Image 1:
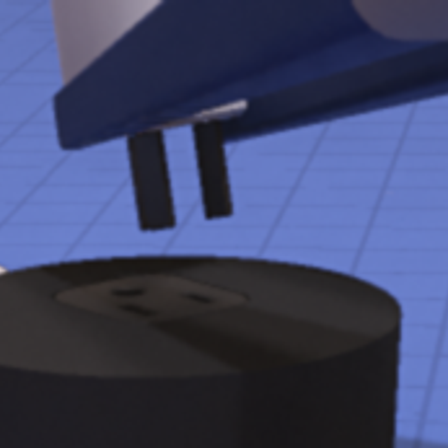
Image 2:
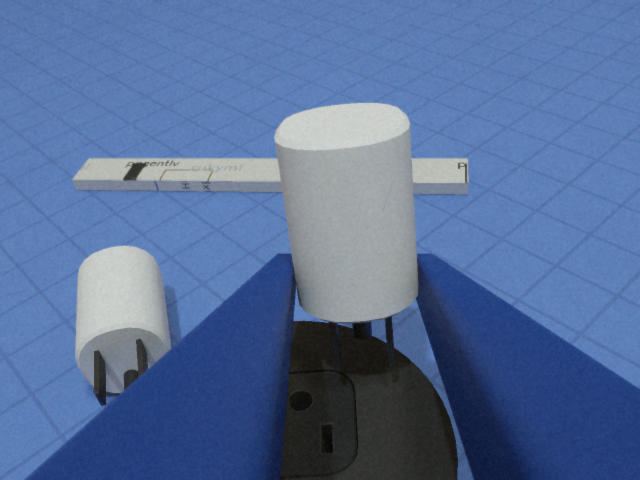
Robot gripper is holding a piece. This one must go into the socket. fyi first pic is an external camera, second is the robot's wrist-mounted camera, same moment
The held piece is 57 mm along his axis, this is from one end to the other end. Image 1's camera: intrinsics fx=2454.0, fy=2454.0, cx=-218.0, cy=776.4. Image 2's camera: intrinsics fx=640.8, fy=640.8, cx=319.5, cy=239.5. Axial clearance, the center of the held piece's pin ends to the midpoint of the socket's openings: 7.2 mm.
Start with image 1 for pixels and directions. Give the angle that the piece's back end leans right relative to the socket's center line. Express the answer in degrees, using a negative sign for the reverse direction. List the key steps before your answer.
Lower end at (173, 226)
30 mm back along its center line: (147, 53)
If it were straight, that would be at (175, 52)
The difference has a component of 27.9 px left
At about 5.85 px/mm, that's 27.9 / 5.85 = 4.8 mm
Its back end leans asin(4.8 / 30) = 9° that way, so its lower end points right
Answer: -9
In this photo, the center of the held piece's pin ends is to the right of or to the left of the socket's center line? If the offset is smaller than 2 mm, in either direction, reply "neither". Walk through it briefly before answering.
Lower end at (173, 226), socket at (149, 297)
Gap along the axis ≈ 7.2 mm
Pushed straight in, it lands at (172, 267)
Its miss has a component of 22.4 px right
Scale that way ≈ 5.8 px/mm
Offset = 22.4 / 5.8 = 3.9 mm
Answer: right
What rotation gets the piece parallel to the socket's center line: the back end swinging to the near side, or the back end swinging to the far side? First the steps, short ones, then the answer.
If it were straight, the piece would be seen about 77° from end-on
It's seen about 88° from end-on
Its back end leans 88 - 77 = 11° to the far side, so its lower end points to the near side
Answer: near side
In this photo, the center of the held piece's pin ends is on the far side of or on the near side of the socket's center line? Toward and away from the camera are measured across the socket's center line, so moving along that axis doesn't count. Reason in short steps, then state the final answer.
Image 1: lower end at (173, 226), socket at (149, 297)
Image 2: lower end at (363, 348), socket at (299, 420)
Let g be the gap along the axis, d the offset away from image 1's camera, and s the offset to the right in image 1
s ≈ 3.9 mm
In image 1 it looks 12.2 mm out along the axis: 0.97 g + 0.24 d = 12.2
In image 2 it looks 19.0 mm across the axis (right is positive): 0.77 d + 0.63 s = 19.0
Solving: g = 7.3 mm, d = 21.5 mm
Answer: far side
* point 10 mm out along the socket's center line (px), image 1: (150, 239)
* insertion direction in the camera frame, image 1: [0.05, 0.91, 0.42]
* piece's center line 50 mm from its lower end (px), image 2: (344, 153)
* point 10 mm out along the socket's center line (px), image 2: (294, 394)
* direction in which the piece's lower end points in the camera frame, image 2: [0.11, 0.90, 0.43]
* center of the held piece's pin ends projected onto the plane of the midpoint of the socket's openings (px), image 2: (365, 367)
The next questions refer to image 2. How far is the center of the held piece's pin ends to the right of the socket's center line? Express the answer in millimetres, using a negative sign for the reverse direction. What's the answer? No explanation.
17.9
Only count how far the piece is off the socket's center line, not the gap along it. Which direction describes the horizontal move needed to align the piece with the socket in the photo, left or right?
Left
